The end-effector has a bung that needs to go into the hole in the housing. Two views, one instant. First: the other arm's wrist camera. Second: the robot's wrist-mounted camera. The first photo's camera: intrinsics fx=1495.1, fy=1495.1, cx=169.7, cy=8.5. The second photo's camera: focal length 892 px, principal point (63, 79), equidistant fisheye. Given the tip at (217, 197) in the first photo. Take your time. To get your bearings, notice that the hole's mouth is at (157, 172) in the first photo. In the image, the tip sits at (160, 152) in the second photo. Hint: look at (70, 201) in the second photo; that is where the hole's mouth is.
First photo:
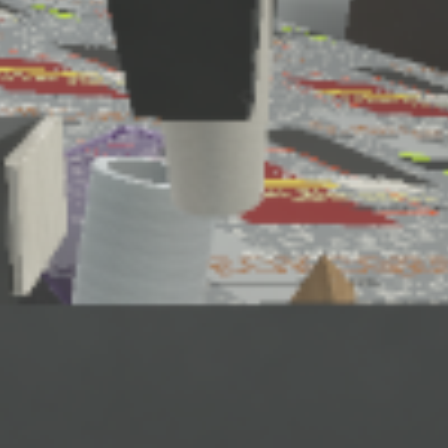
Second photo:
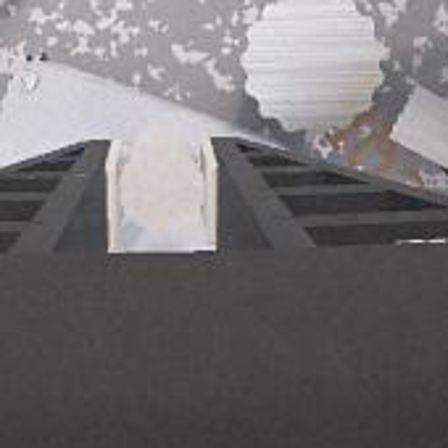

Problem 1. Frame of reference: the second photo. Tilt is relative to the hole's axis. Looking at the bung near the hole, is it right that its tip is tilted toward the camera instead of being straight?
No
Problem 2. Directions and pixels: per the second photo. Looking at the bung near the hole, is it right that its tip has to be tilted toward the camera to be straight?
Yes
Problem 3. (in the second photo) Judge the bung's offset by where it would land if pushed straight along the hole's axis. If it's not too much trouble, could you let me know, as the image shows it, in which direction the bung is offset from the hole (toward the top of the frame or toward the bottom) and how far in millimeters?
Toward the top of the frame, 4.5 mm
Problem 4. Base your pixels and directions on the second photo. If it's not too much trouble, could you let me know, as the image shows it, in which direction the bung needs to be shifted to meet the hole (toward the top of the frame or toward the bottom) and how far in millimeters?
Toward the bottom of the frame, 4.5 mm
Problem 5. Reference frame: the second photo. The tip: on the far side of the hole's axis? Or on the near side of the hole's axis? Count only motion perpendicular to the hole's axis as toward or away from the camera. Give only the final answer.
Near side
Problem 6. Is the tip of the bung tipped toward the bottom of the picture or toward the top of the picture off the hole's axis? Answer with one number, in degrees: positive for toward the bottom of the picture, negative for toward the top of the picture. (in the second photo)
-13
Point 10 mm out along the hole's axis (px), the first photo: (168, 99)
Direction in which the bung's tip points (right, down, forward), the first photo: [0.04, 0.95, 0.31]
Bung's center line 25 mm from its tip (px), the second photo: (161, 184)
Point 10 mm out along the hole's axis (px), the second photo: (53, 206)
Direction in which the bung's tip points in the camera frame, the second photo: [0.10, -0.13, 0.99]
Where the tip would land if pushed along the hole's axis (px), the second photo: (163, 152)
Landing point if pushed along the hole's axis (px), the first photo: (213, 217)
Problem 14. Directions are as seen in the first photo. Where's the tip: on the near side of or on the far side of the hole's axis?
Near side
